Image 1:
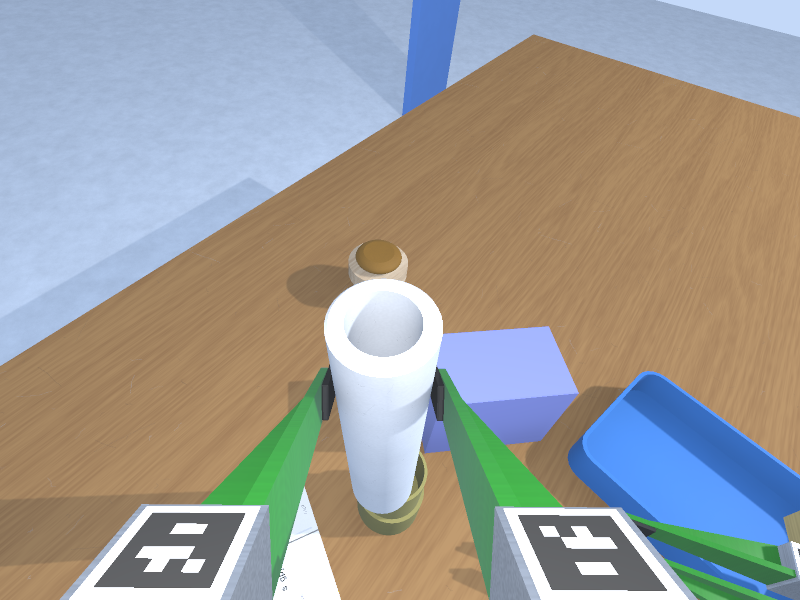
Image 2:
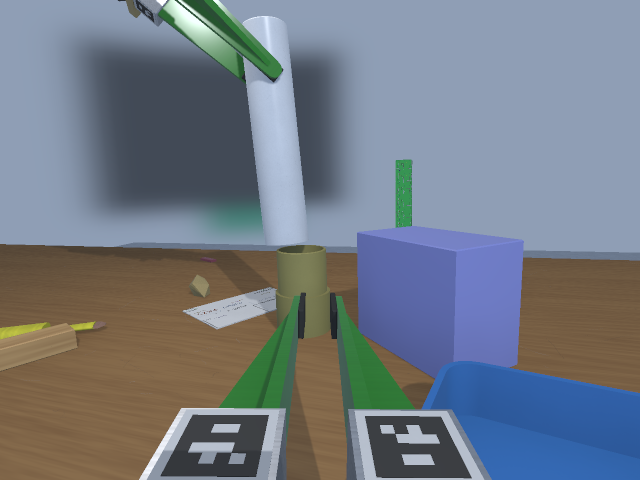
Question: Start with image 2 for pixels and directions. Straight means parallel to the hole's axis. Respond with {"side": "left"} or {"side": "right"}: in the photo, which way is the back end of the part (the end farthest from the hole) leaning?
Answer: {"side": "left"}
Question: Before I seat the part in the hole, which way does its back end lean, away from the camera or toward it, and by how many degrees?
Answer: Away from the camera, by 2 degrees.
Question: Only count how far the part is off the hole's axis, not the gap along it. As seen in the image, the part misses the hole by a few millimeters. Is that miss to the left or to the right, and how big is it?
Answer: To the left, 9.2 mm
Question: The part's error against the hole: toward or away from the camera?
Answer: Away
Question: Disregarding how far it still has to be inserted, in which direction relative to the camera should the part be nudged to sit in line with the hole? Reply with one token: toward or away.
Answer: toward
